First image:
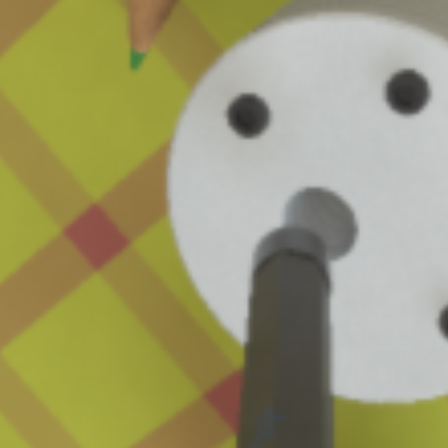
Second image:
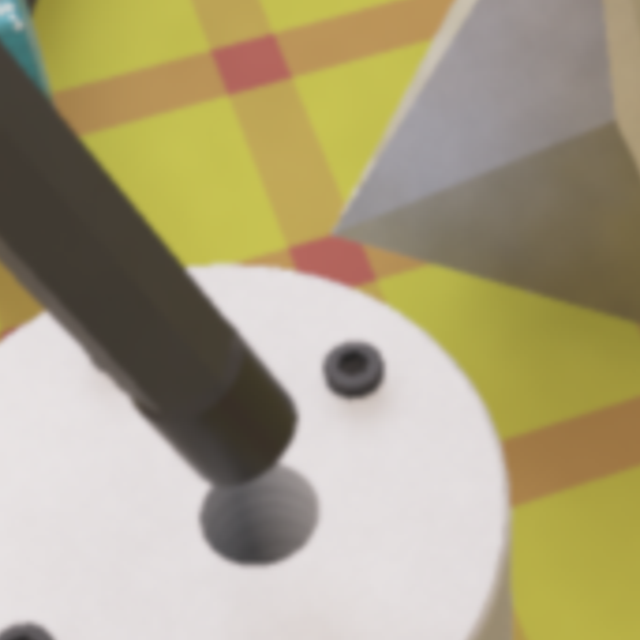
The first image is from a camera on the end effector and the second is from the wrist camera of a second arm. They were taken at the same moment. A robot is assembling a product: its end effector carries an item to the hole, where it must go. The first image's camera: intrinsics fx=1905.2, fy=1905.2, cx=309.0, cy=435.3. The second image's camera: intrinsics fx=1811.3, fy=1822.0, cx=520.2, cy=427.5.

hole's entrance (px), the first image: [319, 225]
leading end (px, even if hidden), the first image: [291, 261]
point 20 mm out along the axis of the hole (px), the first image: [263, 287]
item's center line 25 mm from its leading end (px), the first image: [289, 332]
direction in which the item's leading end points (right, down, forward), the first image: [0.00, -0.40, 0.92]
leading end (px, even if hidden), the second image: [249, 440]
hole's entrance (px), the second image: [259, 513]
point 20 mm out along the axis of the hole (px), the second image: [226, 378]
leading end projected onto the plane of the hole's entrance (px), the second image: [264, 506]
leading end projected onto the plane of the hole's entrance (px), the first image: [318, 230]
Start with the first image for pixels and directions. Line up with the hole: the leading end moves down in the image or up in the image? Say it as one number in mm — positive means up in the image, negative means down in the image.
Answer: +0.8
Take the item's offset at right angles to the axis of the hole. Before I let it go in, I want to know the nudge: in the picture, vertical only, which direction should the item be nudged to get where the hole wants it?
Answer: Up
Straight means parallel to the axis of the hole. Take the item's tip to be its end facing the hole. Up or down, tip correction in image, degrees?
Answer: Up 6°
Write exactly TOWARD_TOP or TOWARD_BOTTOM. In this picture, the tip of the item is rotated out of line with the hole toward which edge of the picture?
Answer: TOWARD_BOTTOM
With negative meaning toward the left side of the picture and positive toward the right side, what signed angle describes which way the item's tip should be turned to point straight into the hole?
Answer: +19°
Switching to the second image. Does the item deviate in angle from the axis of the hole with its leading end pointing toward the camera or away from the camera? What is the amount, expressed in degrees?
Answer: 8° toward
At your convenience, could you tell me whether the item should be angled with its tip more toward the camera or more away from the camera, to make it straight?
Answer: Away
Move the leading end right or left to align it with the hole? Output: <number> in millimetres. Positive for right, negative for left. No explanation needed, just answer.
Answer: -0.6
